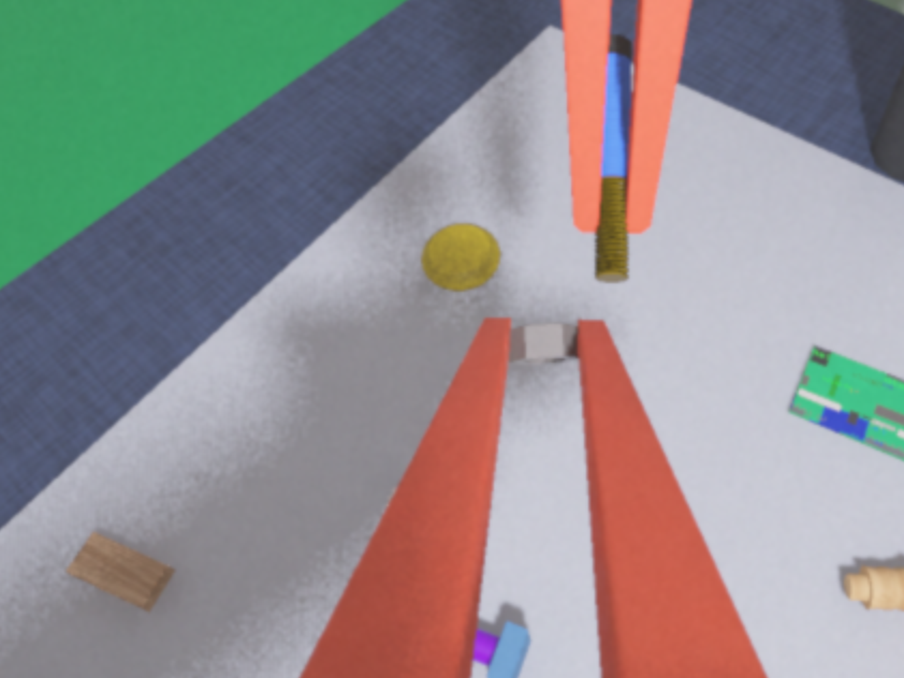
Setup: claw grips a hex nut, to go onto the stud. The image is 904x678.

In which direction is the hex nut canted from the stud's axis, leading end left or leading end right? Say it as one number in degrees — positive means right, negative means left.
-4.7

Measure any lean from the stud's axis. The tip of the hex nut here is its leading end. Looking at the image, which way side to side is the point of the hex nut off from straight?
Left

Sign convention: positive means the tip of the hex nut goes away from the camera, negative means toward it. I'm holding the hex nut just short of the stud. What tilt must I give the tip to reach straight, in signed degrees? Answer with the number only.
3.5

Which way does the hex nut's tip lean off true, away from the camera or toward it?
Toward

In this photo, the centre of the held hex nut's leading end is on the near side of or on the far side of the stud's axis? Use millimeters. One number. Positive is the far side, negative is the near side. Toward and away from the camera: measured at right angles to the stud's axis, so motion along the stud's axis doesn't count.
-8

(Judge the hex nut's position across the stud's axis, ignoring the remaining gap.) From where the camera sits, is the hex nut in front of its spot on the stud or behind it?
in front
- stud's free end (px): (611, 278)
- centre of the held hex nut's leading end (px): (542, 328)
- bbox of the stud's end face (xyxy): [594, 274, 629, 283]
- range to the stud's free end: 17.9 cm
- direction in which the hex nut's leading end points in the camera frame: [-0.06, -0.98, 0.21]
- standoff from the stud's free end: 13 mm
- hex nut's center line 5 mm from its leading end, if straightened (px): (542, 351)
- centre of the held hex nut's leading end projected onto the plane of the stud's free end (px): (544, 267)
